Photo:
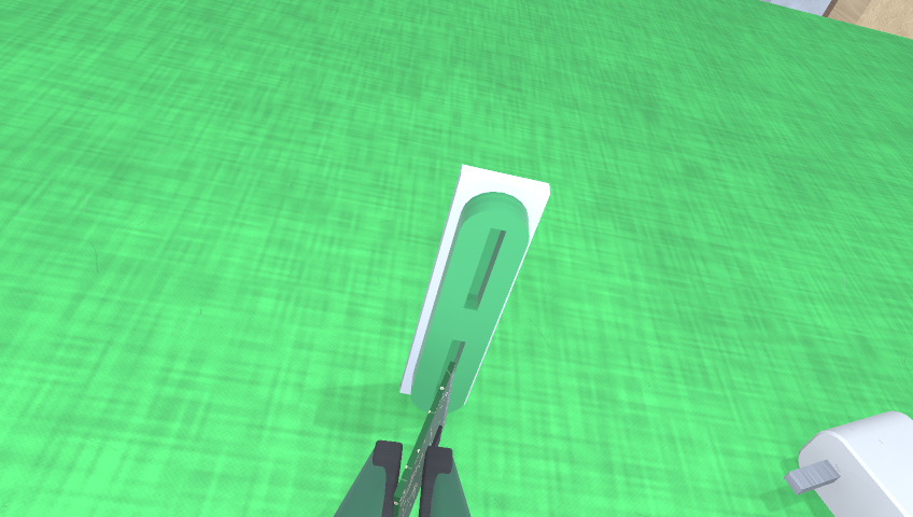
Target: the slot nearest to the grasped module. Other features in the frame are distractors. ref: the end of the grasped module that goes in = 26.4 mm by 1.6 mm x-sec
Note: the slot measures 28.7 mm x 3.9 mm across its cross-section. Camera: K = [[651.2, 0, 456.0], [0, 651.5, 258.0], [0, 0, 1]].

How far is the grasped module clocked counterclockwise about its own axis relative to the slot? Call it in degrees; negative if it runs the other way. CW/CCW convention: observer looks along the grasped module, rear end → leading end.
+7

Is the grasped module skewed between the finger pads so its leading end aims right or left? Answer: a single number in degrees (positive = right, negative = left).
+13

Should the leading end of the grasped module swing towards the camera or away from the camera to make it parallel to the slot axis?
Towards

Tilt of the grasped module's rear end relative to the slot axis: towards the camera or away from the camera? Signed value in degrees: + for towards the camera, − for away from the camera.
+7

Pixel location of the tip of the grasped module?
(447, 393)

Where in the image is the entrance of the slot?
(448, 371)

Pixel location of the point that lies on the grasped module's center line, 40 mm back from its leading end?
(399, 512)

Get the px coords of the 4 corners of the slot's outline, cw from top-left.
(452, 339), (465, 341), (444, 400), (432, 398)

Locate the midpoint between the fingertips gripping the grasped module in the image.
(412, 459)

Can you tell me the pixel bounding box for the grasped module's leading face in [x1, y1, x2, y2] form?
[439, 360, 456, 424]

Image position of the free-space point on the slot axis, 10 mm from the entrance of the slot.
(446, 399)

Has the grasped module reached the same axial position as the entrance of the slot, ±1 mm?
No

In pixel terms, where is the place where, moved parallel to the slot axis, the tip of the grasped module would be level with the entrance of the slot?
(449, 371)
